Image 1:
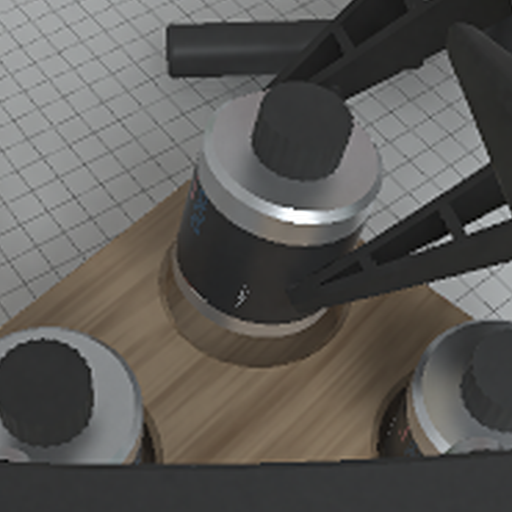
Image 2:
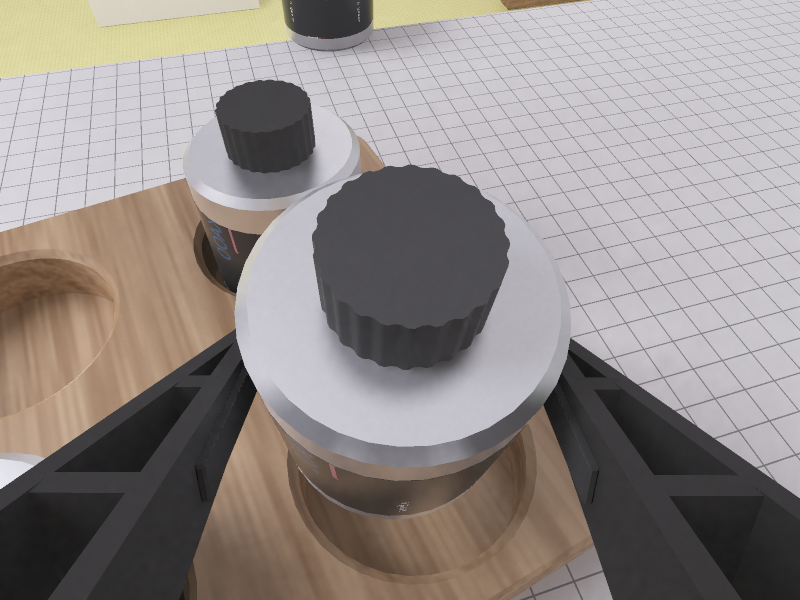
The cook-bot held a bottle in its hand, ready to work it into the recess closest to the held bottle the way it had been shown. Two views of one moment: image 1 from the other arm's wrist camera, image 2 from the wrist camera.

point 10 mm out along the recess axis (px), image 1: [258, 264]
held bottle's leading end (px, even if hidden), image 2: [392, 405]
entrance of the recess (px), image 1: [256, 283]
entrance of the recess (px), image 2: [412, 447]
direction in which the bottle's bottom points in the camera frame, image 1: [-0.15, 0.78, 0.61]
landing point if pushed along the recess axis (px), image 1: [249, 299]
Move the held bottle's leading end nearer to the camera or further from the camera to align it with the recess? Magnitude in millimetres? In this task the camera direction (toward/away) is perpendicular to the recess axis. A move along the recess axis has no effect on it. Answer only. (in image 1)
further, 6 mm
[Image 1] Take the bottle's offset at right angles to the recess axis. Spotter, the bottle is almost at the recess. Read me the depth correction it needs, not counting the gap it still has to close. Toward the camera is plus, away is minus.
-6 mm
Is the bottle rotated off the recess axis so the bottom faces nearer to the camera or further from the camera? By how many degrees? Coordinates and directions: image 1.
nearer, 6°
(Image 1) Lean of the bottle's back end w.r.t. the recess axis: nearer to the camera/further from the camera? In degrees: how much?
further, 6°
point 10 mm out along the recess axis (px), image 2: [413, 429]
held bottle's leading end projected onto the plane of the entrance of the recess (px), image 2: [392, 432]
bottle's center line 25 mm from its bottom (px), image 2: [397, 361]
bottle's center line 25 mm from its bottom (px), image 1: [273, 215]
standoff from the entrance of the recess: 14 mm
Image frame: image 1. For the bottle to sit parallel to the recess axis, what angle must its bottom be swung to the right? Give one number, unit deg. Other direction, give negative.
7
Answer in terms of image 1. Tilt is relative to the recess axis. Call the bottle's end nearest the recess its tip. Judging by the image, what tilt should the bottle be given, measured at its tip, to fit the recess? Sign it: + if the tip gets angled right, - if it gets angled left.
7°
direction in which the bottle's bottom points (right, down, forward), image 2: [-0.05, 0.48, 0.87]
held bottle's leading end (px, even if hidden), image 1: [253, 273]
